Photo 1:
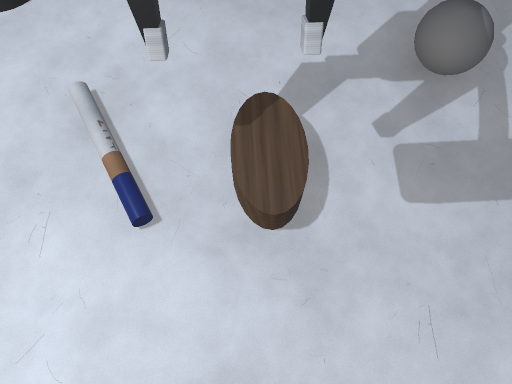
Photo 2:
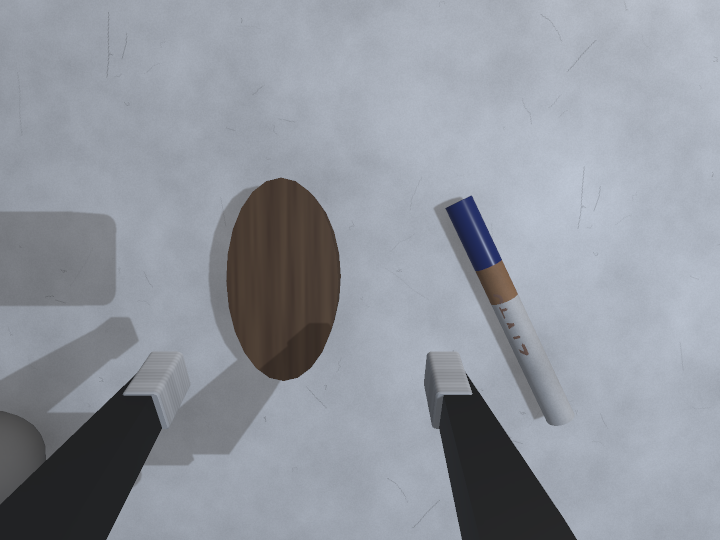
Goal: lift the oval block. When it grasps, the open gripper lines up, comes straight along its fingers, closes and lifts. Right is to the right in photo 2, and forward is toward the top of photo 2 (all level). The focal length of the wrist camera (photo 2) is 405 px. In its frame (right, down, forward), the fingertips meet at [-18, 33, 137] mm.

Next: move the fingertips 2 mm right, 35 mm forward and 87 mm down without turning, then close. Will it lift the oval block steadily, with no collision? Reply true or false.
false

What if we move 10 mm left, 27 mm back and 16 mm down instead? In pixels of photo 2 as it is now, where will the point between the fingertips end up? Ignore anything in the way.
[285, 425]

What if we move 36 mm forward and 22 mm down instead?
[312, 259]
